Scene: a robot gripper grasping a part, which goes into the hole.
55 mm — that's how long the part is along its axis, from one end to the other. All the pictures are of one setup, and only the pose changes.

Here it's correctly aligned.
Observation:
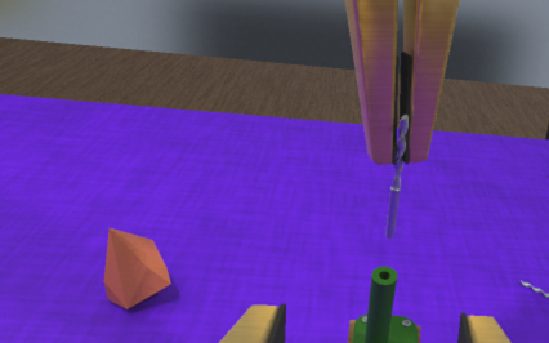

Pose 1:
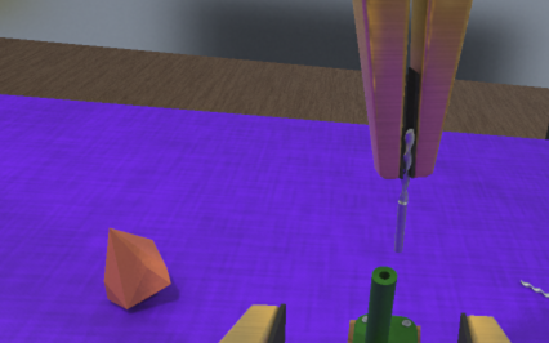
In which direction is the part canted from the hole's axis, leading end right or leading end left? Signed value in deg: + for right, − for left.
2
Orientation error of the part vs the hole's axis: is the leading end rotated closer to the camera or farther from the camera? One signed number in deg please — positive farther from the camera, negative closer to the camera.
-2
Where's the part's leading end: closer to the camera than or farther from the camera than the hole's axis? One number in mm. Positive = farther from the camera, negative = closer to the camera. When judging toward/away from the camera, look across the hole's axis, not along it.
-2.6
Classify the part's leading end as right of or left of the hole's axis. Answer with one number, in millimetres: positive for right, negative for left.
4.1

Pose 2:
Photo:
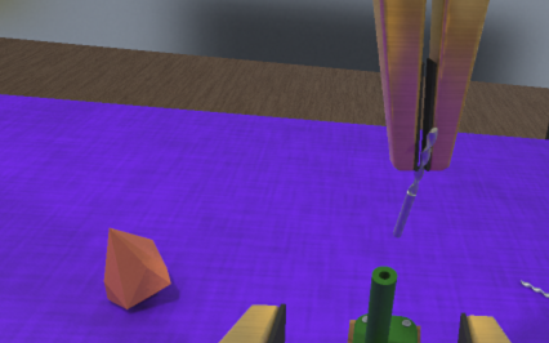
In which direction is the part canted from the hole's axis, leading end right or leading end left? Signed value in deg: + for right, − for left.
-8
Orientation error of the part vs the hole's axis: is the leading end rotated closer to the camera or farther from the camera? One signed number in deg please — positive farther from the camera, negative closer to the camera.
6
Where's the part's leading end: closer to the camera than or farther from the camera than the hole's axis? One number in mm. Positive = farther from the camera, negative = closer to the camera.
0.9
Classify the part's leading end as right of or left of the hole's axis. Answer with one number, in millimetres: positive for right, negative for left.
2.8

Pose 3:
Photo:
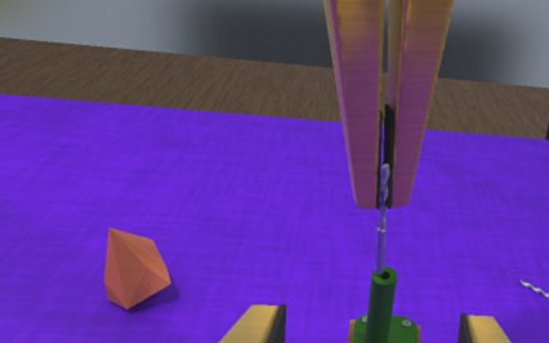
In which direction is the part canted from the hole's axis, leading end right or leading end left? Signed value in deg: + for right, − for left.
2
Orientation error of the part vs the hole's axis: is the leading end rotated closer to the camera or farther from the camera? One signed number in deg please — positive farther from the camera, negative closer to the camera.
1
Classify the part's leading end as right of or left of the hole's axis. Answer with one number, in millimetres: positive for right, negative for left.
-2.4

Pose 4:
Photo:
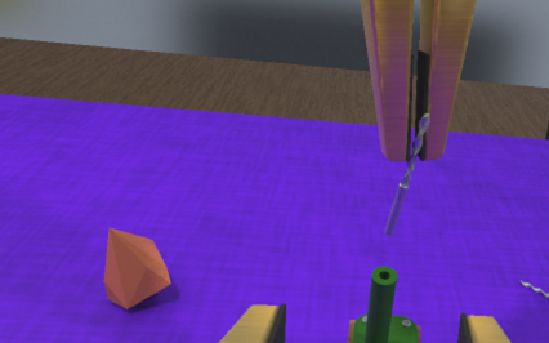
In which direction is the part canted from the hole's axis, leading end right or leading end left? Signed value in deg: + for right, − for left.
-8
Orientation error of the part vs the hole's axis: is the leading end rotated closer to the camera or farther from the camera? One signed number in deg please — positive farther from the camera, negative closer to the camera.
-3
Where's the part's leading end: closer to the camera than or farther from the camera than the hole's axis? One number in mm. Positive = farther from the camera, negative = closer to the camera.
1.6
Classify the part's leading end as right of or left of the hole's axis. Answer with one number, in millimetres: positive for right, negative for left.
-0.6

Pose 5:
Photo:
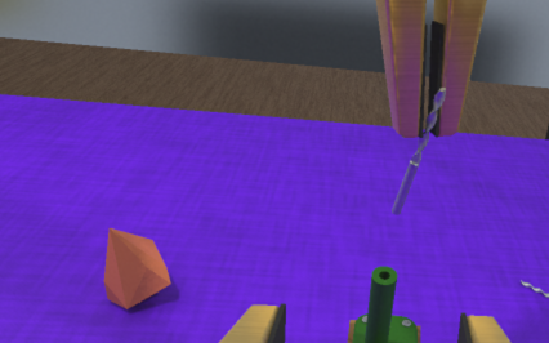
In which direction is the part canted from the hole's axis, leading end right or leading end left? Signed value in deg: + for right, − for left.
-10
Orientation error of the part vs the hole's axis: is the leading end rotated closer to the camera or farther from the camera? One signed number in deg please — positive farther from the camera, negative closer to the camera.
-2
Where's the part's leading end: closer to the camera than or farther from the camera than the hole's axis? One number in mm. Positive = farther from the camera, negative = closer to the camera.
0.4
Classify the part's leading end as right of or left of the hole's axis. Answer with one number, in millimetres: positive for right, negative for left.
1.2

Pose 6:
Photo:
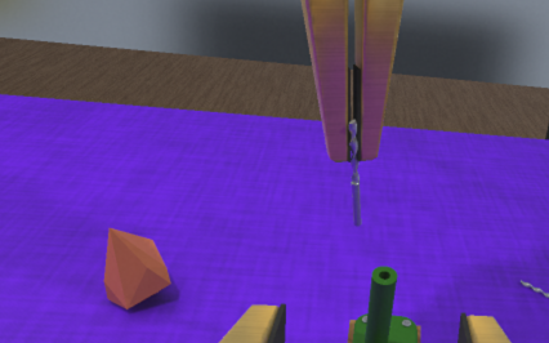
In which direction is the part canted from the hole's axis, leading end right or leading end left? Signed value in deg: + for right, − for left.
5
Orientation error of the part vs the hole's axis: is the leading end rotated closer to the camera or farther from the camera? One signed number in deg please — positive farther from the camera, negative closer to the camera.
1
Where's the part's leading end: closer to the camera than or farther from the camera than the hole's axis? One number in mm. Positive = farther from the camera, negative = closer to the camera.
29.0
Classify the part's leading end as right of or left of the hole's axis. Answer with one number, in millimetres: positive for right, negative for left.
-13.8
